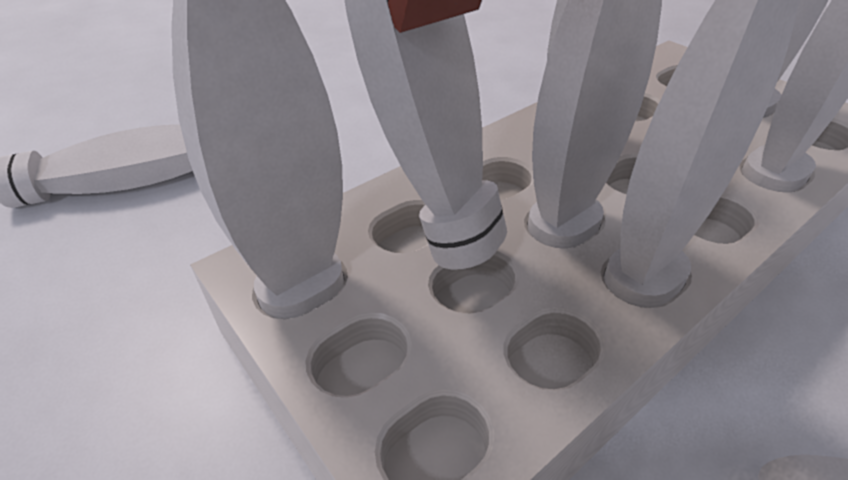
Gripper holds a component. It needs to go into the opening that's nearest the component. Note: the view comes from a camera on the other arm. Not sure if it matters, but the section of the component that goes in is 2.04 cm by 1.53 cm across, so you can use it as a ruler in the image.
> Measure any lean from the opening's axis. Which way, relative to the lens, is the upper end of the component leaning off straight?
Away from the lens
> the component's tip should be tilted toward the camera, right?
no
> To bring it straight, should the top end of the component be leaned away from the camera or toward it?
Lean it 14.0 degrees toward the camera.
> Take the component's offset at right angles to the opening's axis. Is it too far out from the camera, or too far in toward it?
Too far out from the camera, 4.0 mm.
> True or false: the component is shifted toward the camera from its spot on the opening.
False
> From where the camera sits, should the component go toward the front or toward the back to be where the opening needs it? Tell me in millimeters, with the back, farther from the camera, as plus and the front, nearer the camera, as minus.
-4.0 mm
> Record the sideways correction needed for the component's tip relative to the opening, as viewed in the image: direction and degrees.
Left, 16.9°
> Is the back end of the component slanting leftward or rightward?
It slants leftward.
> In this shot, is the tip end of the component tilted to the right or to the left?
It's tilted to the right.
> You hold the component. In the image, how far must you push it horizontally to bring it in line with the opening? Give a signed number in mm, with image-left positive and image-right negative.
-1.3 mm
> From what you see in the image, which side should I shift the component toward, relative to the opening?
The right
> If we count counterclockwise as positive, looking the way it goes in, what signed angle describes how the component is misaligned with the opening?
22.3°
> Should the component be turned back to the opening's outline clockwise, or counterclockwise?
clockwise
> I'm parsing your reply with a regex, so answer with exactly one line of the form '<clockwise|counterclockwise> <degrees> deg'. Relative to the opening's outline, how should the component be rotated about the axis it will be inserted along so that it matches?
clockwise 22.3 deg
